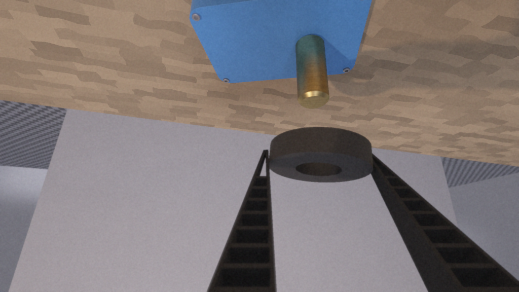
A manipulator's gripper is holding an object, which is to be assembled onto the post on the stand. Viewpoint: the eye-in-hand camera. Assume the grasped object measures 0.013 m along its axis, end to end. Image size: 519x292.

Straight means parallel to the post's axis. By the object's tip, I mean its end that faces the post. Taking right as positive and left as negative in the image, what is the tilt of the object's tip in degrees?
5°

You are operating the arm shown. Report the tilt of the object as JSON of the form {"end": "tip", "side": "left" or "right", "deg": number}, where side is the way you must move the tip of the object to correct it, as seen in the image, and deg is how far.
{"end": "tip", "side": "left", "deg": 5}

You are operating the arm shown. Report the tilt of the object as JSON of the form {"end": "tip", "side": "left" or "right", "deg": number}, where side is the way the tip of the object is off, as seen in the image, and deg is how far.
{"end": "tip", "side": "right", "deg": 5}

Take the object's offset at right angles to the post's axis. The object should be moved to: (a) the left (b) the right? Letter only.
a

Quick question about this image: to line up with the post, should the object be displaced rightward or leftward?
It should be displaced leftward.

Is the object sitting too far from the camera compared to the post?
No

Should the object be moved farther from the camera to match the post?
Yes
